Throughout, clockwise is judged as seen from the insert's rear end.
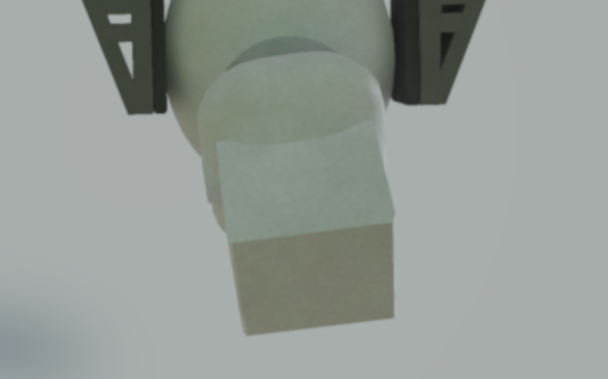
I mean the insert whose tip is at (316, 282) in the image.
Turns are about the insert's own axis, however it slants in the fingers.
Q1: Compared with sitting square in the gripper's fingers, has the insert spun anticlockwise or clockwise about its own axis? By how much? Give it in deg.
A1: clockwise, 8.3°
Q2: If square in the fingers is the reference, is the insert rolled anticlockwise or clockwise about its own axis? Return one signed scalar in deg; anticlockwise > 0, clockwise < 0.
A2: -8.3
